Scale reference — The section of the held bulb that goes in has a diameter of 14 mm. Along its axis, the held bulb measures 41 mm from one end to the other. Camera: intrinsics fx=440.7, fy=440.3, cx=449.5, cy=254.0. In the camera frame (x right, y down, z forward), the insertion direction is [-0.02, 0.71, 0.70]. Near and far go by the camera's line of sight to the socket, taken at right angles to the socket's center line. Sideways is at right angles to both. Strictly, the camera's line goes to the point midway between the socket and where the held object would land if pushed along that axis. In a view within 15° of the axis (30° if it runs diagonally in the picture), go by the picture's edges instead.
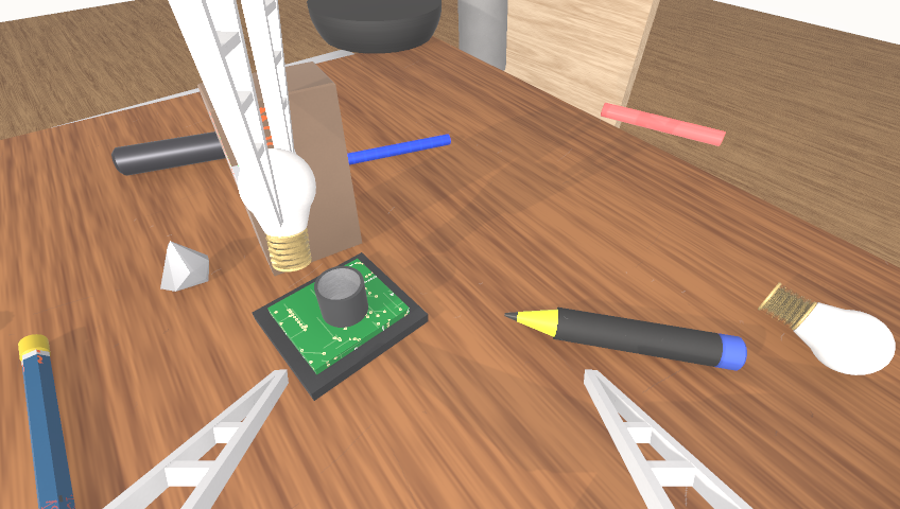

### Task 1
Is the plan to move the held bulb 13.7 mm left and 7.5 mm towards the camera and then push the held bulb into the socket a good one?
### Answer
No. That move goes the wrong way. Swing the held bulb's back end 5.9° left and 14.1° towards the camera, pivoting on its lower end. Shift the held bulb 13.7 mm right and 7.5 mm towards the camera. Then guide it straight in.
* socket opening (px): (339, 283)
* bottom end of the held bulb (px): (292, 262)
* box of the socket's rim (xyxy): [317, 268, 360, 299]
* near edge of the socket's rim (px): (344, 298)
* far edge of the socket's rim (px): (334, 269)
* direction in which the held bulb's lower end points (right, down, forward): [-0.02, 0.87, 0.49]
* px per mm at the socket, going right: 2.8
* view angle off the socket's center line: 43.1°
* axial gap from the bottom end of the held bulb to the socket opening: 9.2 mm
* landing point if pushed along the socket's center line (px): (298, 279)
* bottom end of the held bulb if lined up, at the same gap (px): (335, 266)
